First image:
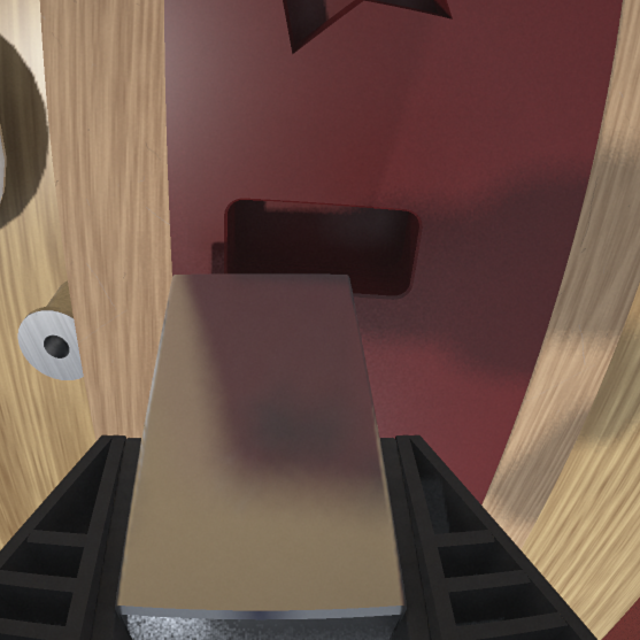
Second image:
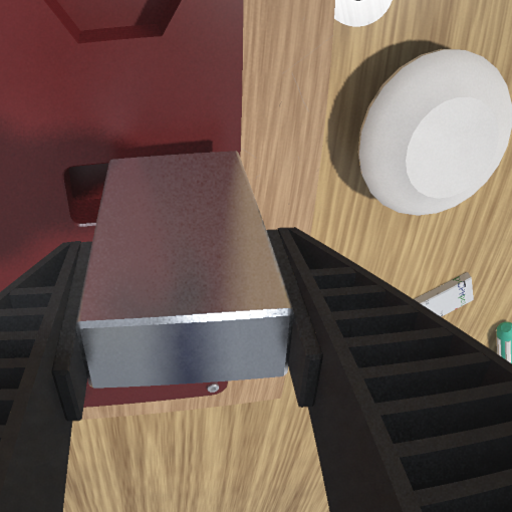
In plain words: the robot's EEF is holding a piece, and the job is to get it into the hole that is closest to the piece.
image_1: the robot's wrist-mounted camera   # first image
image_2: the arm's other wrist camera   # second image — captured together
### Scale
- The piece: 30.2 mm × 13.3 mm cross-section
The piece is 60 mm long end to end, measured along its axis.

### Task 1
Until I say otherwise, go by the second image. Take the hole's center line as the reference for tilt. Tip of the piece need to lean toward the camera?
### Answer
Yes
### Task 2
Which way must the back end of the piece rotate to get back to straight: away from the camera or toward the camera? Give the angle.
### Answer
Away from the camera, 6°
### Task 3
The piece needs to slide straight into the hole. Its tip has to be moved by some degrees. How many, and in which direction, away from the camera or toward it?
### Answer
6 degrees, toward the camera.
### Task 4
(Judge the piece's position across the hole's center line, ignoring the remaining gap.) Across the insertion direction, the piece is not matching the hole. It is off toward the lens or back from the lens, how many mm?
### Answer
Toward the lens, 6 mm.
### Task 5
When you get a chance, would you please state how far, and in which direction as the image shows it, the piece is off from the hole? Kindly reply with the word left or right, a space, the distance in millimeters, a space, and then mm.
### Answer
right 11 mm
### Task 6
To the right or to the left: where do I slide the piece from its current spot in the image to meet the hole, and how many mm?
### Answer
To the left, 11 mm
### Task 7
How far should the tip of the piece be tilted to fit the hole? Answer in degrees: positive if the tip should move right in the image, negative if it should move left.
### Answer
-4°
